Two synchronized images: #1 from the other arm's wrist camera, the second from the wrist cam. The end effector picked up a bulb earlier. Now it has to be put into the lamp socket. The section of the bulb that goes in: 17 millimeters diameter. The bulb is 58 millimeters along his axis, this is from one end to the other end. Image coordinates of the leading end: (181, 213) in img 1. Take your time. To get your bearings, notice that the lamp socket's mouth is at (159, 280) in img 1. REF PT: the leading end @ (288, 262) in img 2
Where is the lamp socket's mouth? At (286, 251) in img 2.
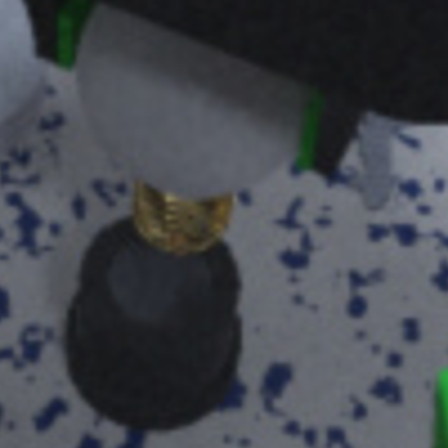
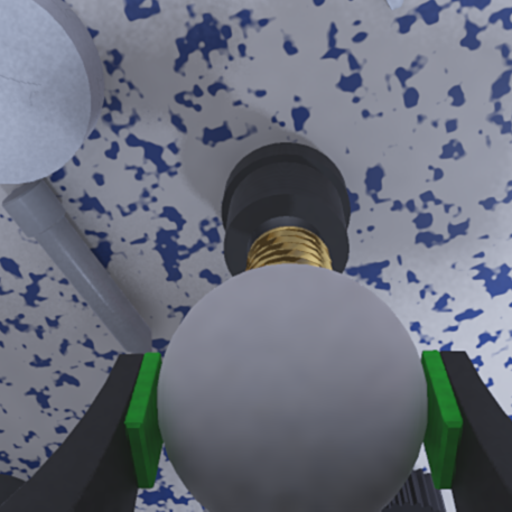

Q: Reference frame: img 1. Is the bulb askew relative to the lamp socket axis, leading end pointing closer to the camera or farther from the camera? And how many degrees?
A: closer, 1.6 degrees

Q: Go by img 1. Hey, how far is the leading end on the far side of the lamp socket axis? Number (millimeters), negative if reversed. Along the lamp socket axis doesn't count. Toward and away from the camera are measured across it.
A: 5.2

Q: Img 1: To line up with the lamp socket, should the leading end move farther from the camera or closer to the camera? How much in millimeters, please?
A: closer, 5.2 mm

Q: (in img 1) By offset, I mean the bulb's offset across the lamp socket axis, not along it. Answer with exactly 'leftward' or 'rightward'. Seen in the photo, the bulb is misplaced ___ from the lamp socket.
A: rightward
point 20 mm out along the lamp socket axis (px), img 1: (166, 220)
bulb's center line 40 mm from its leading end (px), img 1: (201, 68)
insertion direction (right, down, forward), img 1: [-0.01, 0.60, 0.80]
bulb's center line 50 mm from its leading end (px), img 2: (291, 455)
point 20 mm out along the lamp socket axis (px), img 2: (286, 302)
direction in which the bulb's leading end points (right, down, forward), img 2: [0.04, -0.46, 0.89]
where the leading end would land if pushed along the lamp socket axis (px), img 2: (287, 228)
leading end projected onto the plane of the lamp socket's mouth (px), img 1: (175, 256)
